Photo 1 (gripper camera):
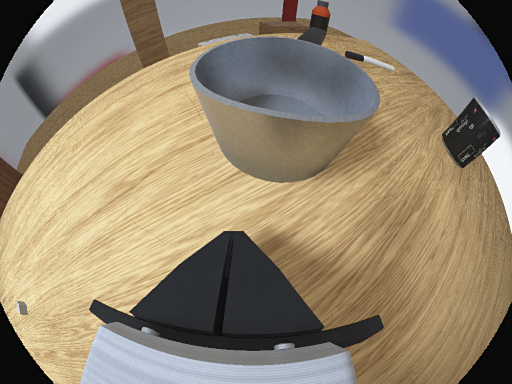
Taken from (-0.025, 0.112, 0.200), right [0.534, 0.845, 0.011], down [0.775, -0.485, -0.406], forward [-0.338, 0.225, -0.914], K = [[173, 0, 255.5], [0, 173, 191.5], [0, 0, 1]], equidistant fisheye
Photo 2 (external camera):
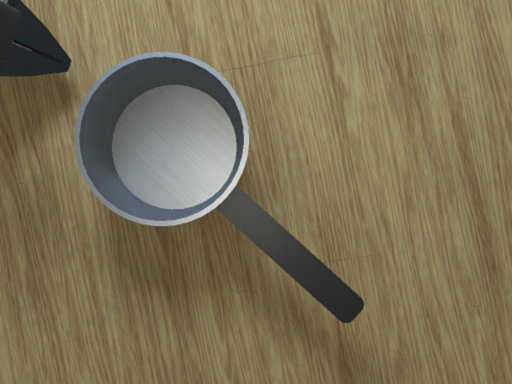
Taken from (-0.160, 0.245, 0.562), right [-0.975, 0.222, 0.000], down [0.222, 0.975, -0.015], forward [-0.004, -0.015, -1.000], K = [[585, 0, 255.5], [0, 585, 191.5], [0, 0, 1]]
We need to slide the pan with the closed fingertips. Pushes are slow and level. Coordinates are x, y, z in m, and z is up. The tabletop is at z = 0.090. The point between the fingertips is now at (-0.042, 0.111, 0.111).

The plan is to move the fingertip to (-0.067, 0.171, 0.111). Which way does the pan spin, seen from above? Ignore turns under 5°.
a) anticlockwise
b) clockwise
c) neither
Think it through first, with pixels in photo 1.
The push goes from (234, 237) to (296, 154).
In photo 1, it goes mostly up.
The center of mass is at (285, 99). Projected to the push's height, it's at (284, 106).
The push's line passes right of the center of mass.
Pushing up, right of the center of mass, turns it counterclockwise.
Answer: a

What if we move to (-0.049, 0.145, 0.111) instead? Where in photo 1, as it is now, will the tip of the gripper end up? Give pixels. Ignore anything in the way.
(280, 195)

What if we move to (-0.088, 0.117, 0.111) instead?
(206, 168)
